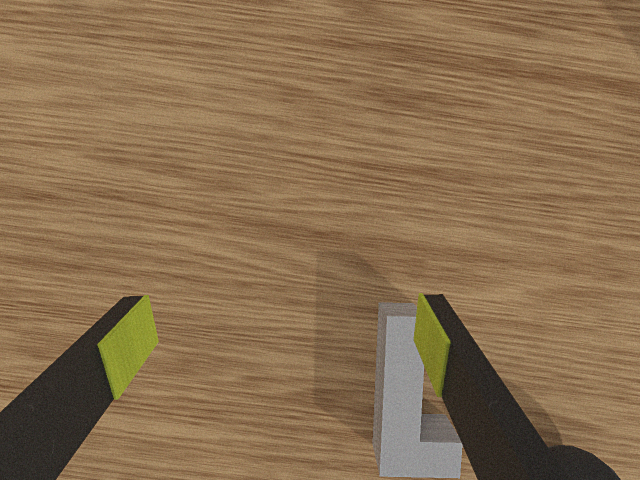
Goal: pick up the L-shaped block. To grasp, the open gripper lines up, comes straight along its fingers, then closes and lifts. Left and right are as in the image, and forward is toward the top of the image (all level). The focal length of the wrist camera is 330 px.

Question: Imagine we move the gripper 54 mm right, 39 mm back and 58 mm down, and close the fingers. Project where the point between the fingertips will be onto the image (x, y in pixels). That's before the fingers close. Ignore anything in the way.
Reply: (414, 356)

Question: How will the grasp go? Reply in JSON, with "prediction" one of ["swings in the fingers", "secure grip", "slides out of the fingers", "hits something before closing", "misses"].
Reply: {"prediction": "misses"}

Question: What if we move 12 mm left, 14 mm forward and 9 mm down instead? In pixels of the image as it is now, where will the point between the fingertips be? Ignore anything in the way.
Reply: (249, 264)

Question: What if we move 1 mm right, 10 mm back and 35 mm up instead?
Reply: (268, 438)
